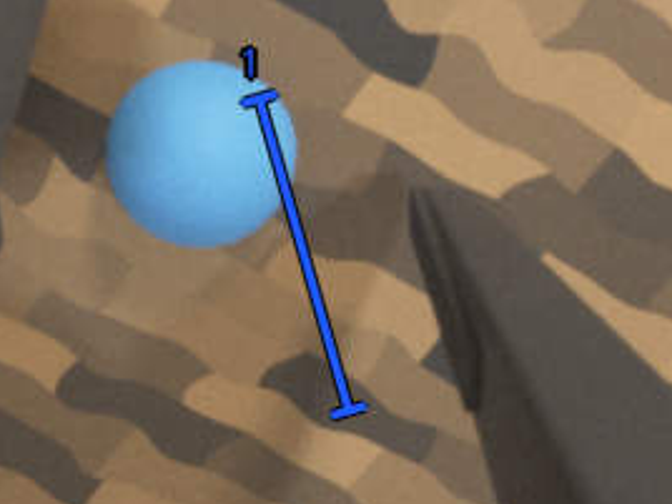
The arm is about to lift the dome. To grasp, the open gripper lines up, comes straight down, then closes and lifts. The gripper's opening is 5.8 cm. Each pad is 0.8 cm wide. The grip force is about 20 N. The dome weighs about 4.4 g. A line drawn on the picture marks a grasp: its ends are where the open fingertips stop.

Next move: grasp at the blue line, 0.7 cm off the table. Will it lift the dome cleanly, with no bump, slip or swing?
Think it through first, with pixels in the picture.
Open fingertips: (259, 98) and (348, 410)
Way in: a finger hits the dome at (235, 108).
Answer: No.
